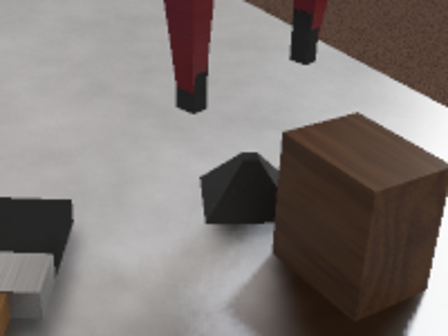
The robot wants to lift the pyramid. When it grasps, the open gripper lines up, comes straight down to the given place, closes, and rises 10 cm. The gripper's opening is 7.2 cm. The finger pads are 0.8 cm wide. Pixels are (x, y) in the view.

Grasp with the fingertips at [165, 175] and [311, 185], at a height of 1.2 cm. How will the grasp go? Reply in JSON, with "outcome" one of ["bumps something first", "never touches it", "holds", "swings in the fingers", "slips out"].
{"outcome": "slips out"}
